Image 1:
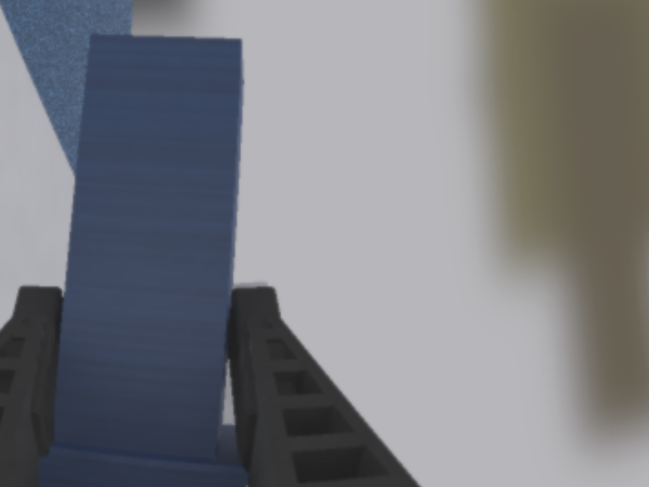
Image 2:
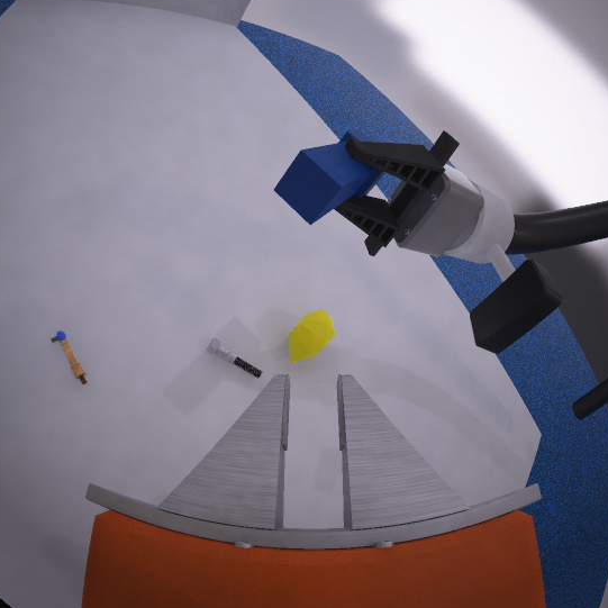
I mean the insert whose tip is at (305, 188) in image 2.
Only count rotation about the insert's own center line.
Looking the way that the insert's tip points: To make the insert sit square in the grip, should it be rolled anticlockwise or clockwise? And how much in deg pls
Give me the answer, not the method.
7 degrees clockwise
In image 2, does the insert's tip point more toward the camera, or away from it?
Toward
